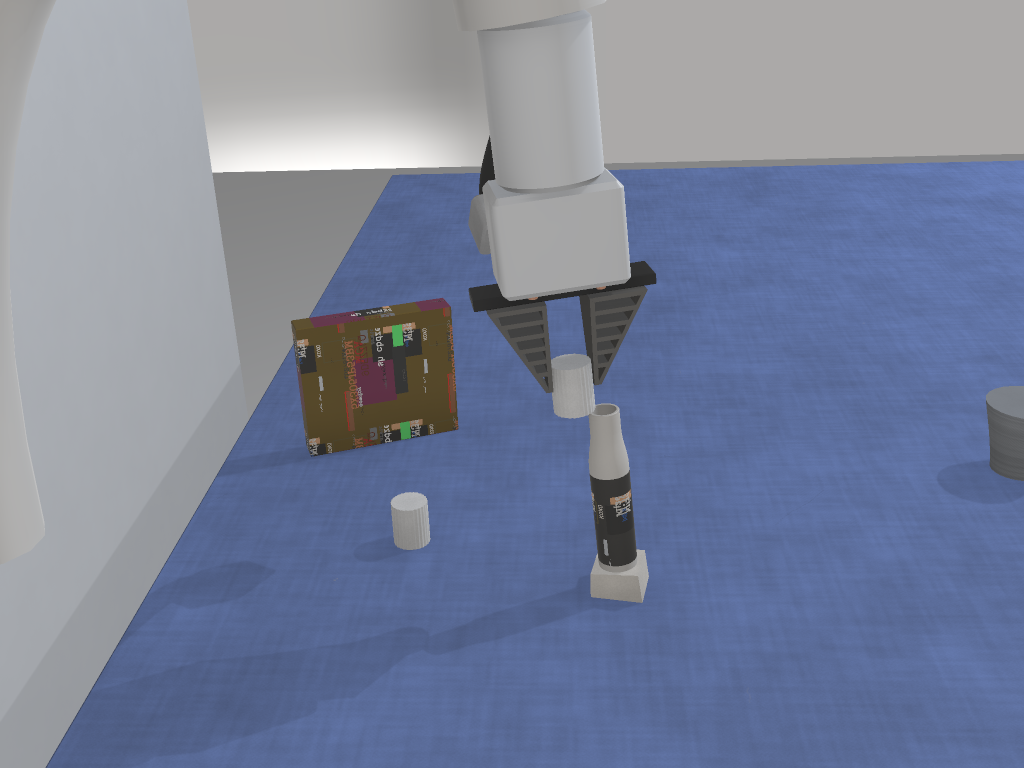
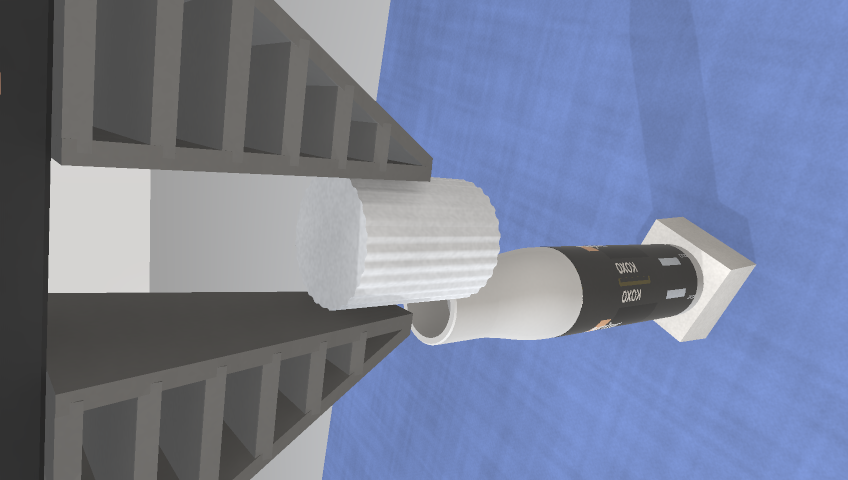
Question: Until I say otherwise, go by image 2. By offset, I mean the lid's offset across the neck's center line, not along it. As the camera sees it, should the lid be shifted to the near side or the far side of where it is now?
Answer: the far side
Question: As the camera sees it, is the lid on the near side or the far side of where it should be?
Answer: the near side
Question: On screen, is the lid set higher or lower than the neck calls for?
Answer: higher
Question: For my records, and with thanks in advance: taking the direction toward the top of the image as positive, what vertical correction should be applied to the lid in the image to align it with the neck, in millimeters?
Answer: -12 mm
